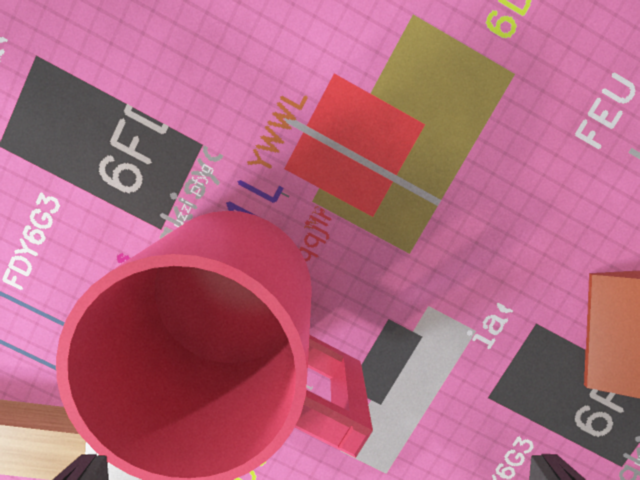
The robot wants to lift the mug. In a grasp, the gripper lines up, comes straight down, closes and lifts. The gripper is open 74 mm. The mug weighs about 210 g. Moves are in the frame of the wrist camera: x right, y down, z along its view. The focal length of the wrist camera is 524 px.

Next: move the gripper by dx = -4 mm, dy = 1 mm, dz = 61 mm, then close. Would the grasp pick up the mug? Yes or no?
No

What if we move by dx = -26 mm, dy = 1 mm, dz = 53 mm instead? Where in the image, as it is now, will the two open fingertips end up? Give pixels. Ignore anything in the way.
(92, 389) and (359, 389)

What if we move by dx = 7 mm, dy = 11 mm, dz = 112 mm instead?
(243, 373) and (433, 373)

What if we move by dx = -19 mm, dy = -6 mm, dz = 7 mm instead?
(26, 425) and (416, 425)
